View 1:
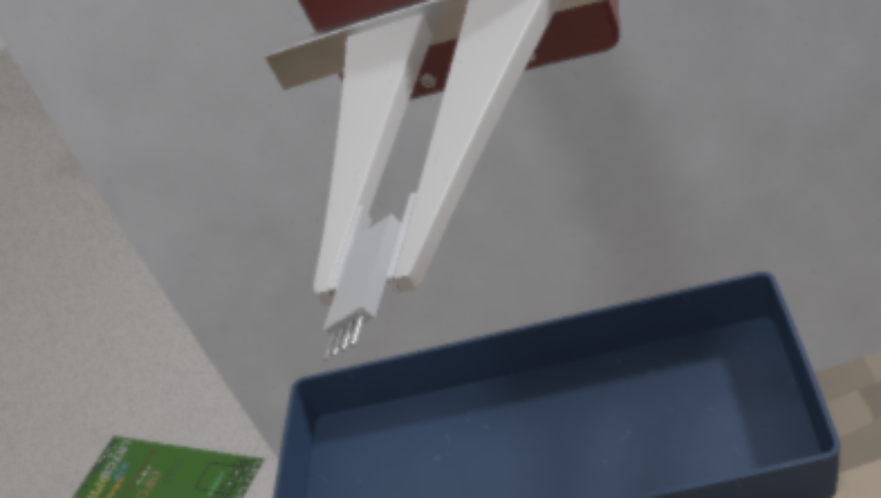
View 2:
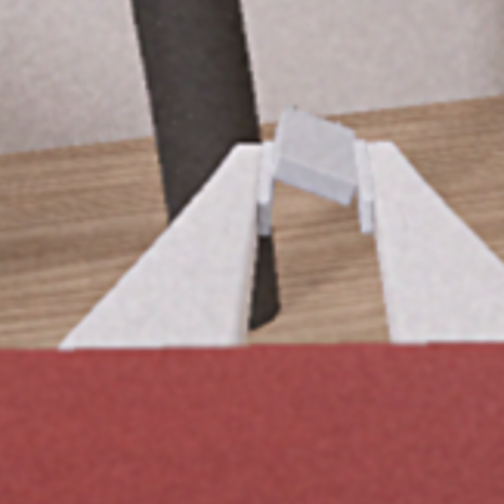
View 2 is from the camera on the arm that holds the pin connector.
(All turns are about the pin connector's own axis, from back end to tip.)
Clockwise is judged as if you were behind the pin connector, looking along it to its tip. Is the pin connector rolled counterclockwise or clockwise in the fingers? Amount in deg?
22° clockwise
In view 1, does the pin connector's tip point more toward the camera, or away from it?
Toward
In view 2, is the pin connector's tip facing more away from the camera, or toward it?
Away
